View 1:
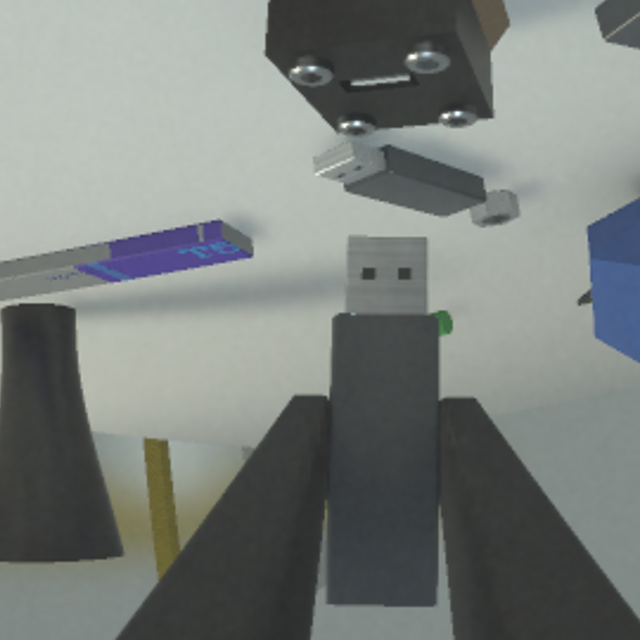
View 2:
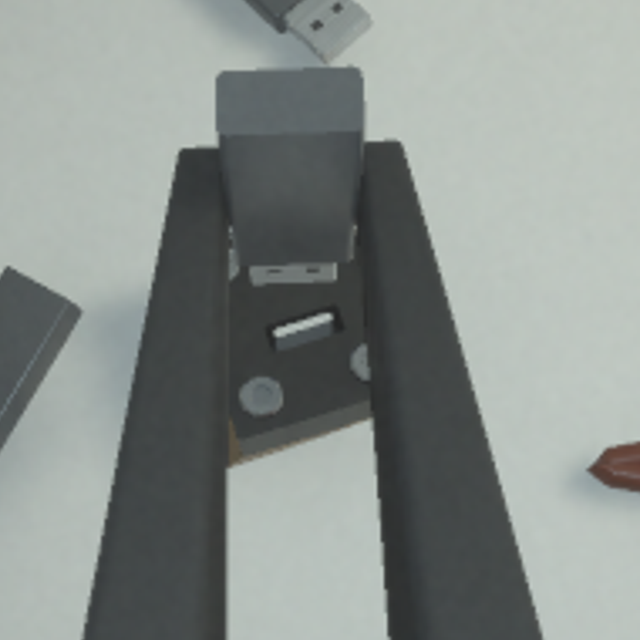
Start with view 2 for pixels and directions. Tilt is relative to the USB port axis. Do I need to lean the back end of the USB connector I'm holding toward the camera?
No.

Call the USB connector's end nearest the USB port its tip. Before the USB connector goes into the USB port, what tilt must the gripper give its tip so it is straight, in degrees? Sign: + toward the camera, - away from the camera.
+2°

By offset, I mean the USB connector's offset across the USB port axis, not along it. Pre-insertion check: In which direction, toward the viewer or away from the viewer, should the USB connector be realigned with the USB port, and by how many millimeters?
Toward the viewer, 1 mm

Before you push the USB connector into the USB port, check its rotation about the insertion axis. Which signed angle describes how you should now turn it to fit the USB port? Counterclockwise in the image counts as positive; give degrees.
+16°

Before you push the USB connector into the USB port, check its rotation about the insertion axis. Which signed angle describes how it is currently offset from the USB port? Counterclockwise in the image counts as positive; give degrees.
-16°

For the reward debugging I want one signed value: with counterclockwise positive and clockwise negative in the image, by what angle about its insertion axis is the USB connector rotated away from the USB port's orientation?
-16°

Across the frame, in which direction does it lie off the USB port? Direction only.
left
